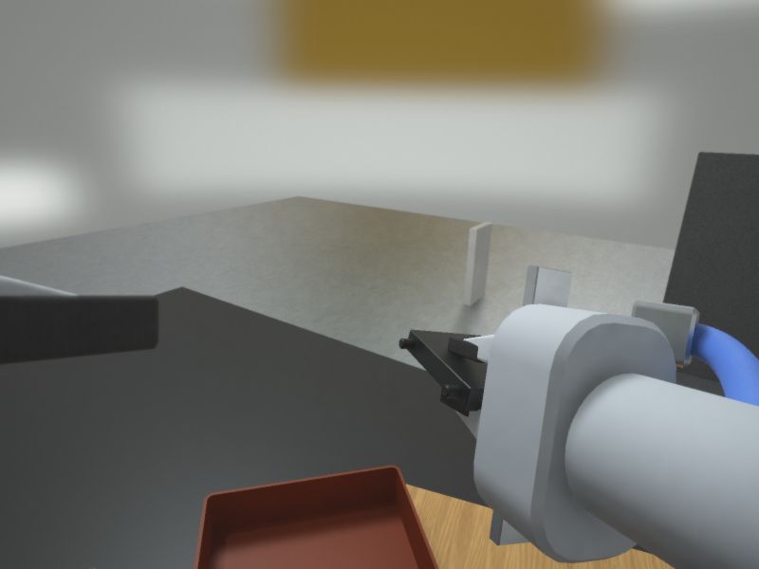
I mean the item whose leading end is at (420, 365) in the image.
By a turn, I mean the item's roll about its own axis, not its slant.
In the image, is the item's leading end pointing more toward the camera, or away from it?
toward
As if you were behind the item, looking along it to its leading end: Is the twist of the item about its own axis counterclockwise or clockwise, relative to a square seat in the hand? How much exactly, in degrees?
counterclockwise, 15.2°
